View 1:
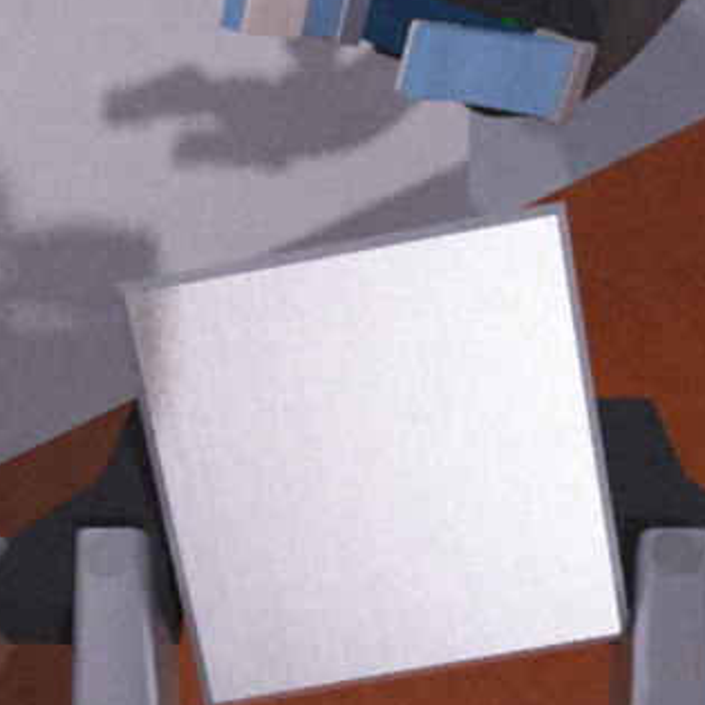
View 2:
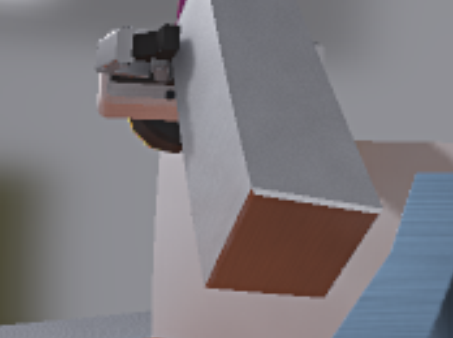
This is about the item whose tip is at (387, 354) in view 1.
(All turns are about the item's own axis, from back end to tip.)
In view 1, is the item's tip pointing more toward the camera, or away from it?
away
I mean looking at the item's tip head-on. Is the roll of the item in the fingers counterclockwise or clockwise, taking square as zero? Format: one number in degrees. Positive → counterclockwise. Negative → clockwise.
-10
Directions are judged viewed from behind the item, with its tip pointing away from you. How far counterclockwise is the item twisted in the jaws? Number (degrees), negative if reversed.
10
